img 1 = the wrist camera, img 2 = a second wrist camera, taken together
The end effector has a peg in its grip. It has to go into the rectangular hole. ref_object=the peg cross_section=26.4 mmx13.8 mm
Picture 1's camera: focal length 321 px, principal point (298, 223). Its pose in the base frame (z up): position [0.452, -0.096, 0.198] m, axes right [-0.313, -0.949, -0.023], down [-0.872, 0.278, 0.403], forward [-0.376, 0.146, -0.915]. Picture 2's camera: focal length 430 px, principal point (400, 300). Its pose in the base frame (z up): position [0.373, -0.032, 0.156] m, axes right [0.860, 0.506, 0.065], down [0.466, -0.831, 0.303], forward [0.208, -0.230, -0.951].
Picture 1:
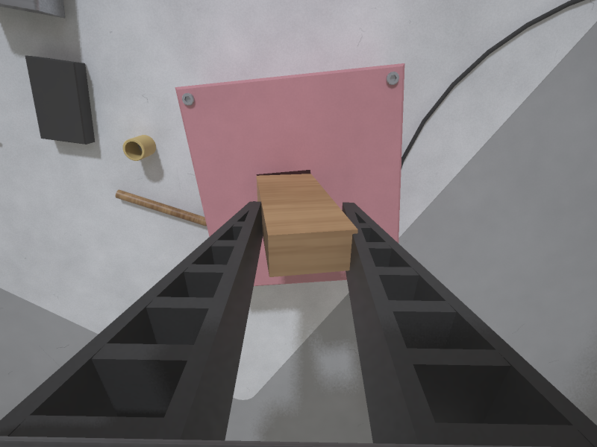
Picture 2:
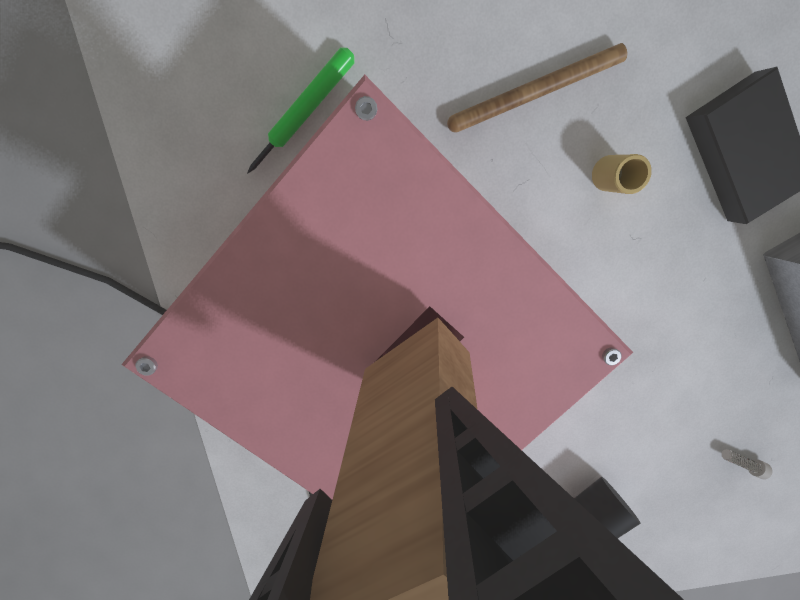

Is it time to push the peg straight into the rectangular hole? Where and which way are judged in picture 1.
No. Tilt the peg's rear end 11° to the left and 3° away from the viewer, pivoting on its tip. Roll it 6° anticlockwise, as seen from its rear end. Then slide it straight in.
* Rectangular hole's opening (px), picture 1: (284, 185)
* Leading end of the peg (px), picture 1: (284, 188)
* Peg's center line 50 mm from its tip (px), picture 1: (302, 229)
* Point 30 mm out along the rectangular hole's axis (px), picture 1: (280, 207)
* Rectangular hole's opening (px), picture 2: (414, 354)
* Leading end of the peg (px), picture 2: (416, 360)
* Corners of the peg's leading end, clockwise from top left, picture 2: (364, 368), (437, 317), (469, 352), (396, 399)
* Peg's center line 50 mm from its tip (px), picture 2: (406, 520)
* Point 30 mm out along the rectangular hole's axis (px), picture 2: (428, 411)
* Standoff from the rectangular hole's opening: 4.5 mm
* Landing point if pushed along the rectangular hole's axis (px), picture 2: (414, 353)
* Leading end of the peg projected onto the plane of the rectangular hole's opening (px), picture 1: (284, 185)
